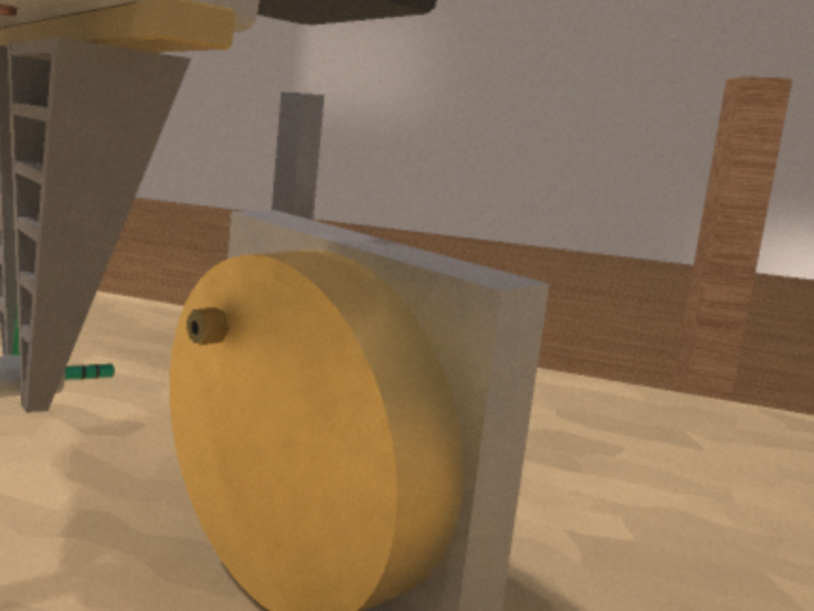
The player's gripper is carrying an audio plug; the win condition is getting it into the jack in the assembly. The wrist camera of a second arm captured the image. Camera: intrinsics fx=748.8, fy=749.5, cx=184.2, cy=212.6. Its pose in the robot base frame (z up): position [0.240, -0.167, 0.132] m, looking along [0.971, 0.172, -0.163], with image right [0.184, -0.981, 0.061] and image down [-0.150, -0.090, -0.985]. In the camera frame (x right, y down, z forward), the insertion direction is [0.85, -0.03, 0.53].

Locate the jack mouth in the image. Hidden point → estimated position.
[195, 327]
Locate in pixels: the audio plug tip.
[113, 370]
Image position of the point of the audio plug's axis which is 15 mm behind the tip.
[54, 373]
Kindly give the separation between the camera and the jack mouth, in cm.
20.2 cm
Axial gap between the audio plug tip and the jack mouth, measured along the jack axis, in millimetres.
25 mm
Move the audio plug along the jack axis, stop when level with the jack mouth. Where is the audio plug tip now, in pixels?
[198, 356]
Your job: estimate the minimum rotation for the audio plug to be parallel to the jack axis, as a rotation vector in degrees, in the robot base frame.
[-3, -3, 5]
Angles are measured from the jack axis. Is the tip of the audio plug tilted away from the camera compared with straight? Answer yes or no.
no
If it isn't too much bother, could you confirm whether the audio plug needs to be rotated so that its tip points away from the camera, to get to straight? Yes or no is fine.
Yes
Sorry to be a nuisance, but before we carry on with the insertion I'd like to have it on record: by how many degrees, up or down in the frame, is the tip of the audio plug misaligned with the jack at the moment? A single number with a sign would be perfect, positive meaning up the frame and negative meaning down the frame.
-5°
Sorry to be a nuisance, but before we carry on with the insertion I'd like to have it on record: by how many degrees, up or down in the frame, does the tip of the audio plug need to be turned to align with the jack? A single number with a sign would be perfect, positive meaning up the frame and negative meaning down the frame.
+5°
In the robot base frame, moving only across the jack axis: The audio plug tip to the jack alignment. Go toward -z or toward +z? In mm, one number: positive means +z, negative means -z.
7
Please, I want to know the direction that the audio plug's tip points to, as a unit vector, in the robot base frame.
[0.61, -0.79, -0.06]
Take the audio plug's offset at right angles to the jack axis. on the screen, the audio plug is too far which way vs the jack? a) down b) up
a
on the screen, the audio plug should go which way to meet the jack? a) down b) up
b
